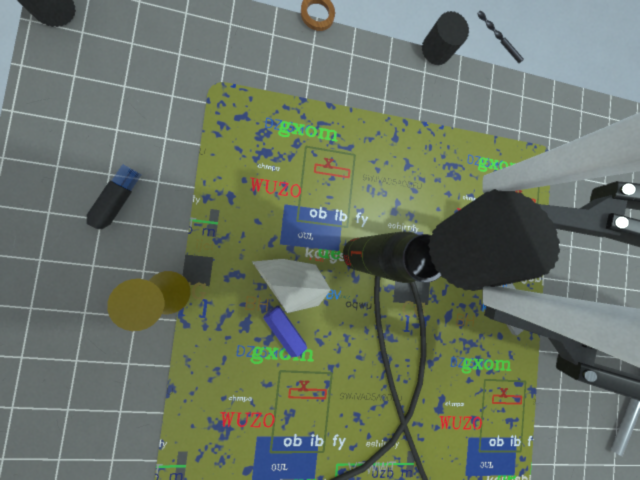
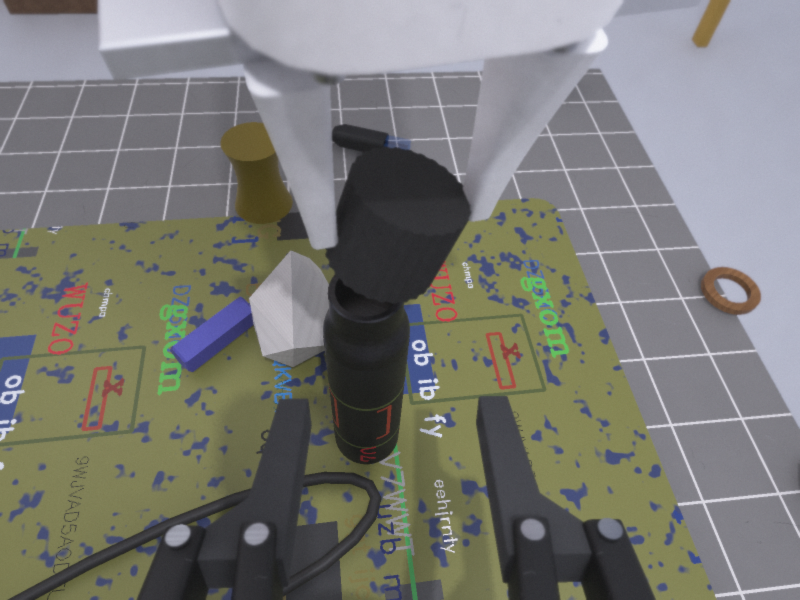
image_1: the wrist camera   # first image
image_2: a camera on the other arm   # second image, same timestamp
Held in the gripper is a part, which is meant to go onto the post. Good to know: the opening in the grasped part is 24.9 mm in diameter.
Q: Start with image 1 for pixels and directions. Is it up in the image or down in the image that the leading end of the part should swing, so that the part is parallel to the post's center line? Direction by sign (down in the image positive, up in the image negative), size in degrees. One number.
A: -17
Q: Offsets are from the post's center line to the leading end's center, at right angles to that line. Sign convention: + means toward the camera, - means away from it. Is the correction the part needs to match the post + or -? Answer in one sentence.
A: The correction is +.
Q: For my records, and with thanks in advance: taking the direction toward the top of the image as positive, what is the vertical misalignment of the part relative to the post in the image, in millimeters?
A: +3.0 mm
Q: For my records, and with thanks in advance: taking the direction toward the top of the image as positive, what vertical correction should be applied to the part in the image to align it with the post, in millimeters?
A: -3.0 mm
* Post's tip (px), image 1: (426, 258)
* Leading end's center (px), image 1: (464, 252)
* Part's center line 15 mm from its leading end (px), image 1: (492, 240)
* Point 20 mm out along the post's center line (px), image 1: (454, 260)
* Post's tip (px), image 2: (366, 290)
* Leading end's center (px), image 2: (380, 258)
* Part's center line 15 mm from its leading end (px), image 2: (399, 217)
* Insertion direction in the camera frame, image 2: [-0.05, 0.59, 0.81]
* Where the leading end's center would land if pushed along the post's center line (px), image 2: (379, 301)
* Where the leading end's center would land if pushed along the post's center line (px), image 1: (435, 252)
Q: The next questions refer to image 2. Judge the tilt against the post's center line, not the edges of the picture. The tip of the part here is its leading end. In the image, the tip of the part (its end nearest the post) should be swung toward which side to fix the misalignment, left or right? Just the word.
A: right
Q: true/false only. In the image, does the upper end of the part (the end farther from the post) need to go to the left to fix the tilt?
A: true
